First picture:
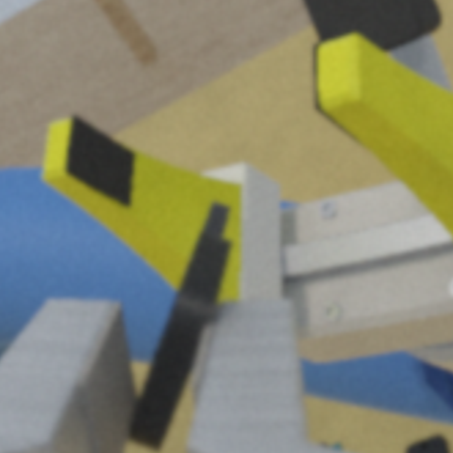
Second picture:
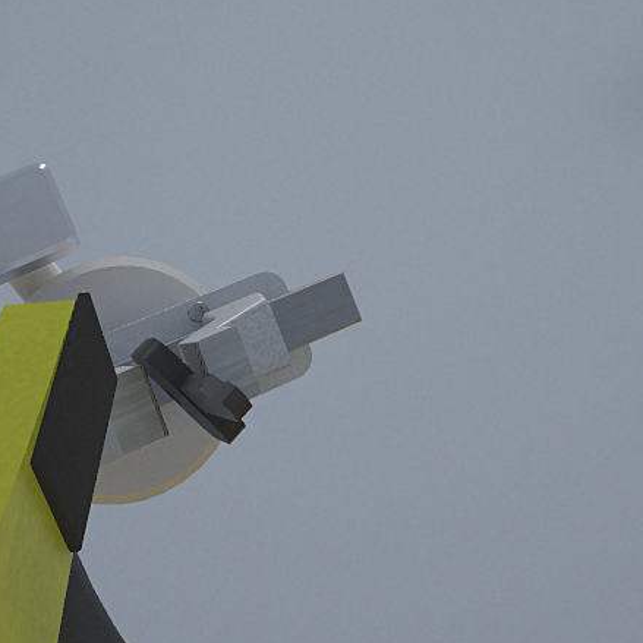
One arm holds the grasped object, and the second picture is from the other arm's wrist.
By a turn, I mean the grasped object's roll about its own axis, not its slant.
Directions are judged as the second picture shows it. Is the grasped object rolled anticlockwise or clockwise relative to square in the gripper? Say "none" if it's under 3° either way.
anticlockwise
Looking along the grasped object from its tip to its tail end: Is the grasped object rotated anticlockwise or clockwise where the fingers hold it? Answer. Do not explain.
anticlockwise
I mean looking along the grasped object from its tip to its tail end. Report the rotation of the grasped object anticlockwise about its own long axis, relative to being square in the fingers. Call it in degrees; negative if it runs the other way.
24.7
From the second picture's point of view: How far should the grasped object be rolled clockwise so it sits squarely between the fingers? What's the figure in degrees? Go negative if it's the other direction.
24.7
